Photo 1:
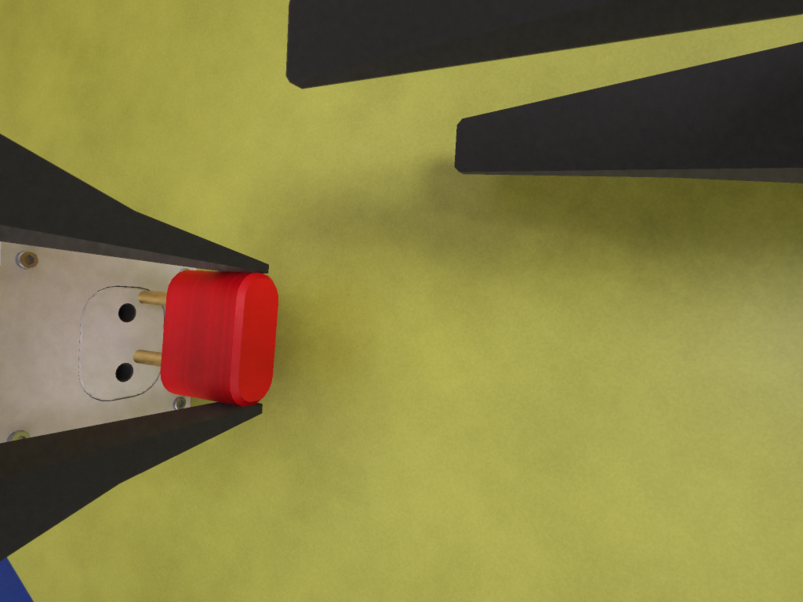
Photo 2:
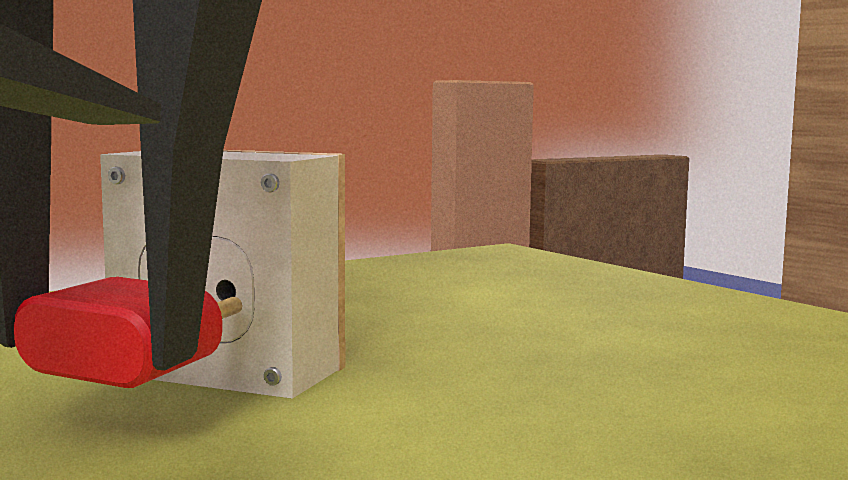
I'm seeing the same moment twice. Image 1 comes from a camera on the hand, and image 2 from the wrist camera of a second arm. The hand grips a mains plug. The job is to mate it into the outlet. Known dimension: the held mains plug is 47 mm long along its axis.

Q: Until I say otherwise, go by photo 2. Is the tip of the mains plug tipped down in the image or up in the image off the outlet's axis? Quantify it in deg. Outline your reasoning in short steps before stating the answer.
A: Tip at (204, 300)
30 mm back along its center line: (129, 325)
If it were straight, that would be at (131, 326)
The difference has a component of 1.4 px up in the image
At about 4.32 px/mm, that's 1.4 / 4.32 = 0.3 mm
Its back end leans asin(0.3 / 30) = 1° that way, so its tip points down in the image
Answer: Down, 1 degree
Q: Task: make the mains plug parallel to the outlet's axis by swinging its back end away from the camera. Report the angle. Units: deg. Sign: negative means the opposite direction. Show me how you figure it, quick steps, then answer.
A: Tip at (204, 300)
30 mm back along its center line: (129, 325)
If it were straight, that would be at (131, 326)
The difference has a component of 1.9 px away from the camera
At about 3.5 px/mm, that's 1.9 / 3.5 = 0.5 mm
Its back end leans asin(0.5 / 30) = 1° that way, so its tip points towards the camera
Answer: -1
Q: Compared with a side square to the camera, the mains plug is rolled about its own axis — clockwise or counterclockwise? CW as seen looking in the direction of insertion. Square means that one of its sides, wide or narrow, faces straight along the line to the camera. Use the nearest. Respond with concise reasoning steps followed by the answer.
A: Across its tip, its midline runs from (204, 308) to (204, 292)
Square to the camera, that would run from (207, 308) to (202, 292)
So it's rolled about 22° clockwise
Answer: Clockwise
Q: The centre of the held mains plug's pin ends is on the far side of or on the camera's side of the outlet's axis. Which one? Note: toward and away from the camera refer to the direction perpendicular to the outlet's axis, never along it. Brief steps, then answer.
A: Photo 2: tip at (204, 300), outlet at (194, 288)
Photo 1: tip at (140, 326), outlet at (126, 342)
Let g be the gap along the axis, d the offset away from photo 2's camera, and s the offset downward in photo 2
s ≈ 3.9 mm
In photo 2 it looks -1.4 mm out along the axis: 0.58 g + 0.81 d - 0.01 s = -1.4
In photo 1 it looks -5.5 mm across the axis (down is positive): 0.87 d - 0.49 s = -5.5
Solving: g = 3.4 mm, d = -4.1 mm
Answer: Camera's side
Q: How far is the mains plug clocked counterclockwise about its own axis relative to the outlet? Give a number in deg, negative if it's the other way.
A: -1
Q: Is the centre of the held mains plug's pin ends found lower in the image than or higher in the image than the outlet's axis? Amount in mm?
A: Lower, 3.9 mm
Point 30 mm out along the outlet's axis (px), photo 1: (197, 349)
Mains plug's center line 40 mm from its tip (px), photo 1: (239, 337)
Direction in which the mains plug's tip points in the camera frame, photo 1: [-0.92, -0.06, 0.38]
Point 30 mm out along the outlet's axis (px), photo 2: (122, 311)
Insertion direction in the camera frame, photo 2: [0.34, -0.13, 0.93]
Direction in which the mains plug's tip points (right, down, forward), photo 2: [0.36, -0.13, 0.93]
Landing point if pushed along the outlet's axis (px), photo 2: (212, 297)
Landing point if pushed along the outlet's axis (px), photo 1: (133, 326)
